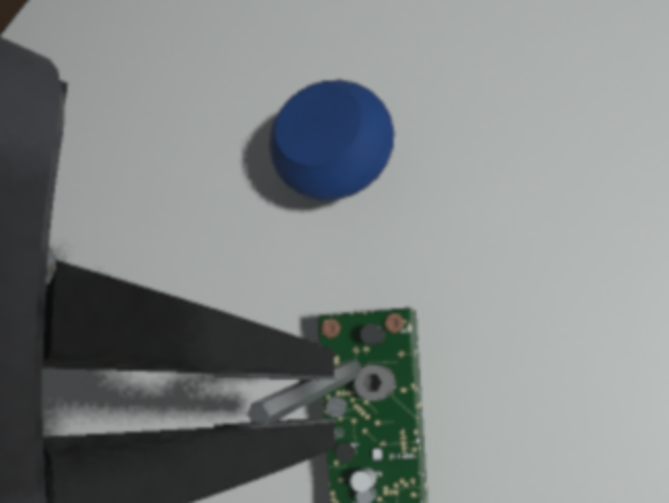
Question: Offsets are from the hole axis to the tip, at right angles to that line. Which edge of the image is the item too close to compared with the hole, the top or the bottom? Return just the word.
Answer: top
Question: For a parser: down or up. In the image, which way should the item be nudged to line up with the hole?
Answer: down
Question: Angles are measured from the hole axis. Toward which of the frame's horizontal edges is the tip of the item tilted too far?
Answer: Toward the top edge
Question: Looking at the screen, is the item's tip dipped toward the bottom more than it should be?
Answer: No
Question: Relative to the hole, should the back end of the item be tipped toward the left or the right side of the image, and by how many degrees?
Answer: Toward the right side, 3 degrees
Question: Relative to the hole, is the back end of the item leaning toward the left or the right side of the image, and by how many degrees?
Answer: Toward the left side, 3 degrees
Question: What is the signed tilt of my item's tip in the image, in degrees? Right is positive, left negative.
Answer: 3°
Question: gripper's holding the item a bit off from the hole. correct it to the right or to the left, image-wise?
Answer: to the right
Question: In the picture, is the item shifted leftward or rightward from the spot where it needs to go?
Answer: It's shifted leftward.
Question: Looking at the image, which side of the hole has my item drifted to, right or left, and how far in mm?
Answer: Left, 4 mm
